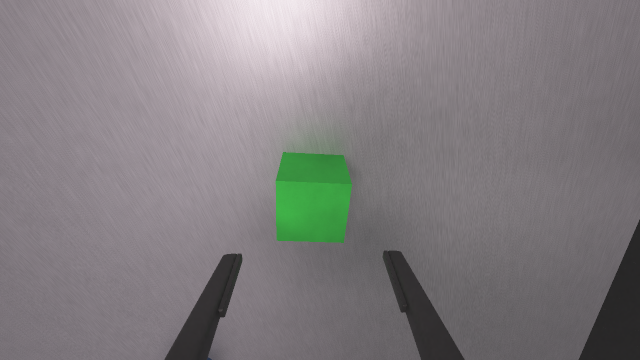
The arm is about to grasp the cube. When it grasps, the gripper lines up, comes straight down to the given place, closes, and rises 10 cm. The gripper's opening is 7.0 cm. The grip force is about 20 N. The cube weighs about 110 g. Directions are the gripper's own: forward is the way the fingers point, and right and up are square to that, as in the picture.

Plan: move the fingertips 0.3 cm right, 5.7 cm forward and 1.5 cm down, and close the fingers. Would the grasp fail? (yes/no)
no

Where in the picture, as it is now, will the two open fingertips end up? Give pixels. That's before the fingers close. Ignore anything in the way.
(268, 213) and (365, 212)

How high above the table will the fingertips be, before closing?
4.5 cm
